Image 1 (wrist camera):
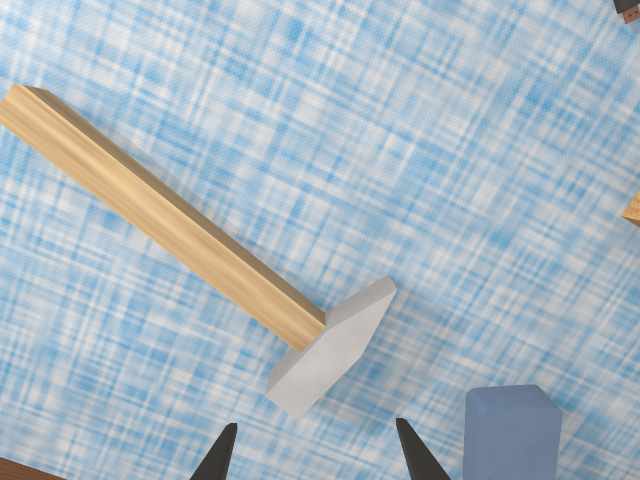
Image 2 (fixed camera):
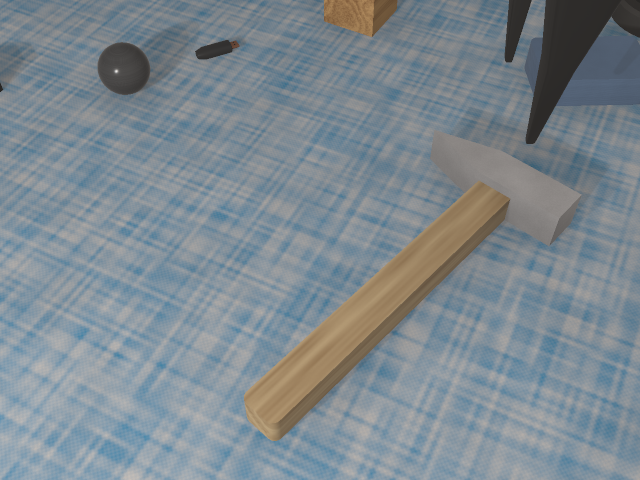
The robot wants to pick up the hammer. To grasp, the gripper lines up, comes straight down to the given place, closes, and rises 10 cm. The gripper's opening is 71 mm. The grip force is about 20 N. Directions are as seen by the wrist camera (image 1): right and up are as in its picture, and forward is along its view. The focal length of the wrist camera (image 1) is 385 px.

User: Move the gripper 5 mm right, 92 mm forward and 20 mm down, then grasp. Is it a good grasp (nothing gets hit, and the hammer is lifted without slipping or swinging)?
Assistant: No

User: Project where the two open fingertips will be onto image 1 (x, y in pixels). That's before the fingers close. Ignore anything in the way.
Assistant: (273, 390) and (376, 387)

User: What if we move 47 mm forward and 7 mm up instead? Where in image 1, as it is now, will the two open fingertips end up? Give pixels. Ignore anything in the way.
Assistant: (255, 374) and (379, 371)
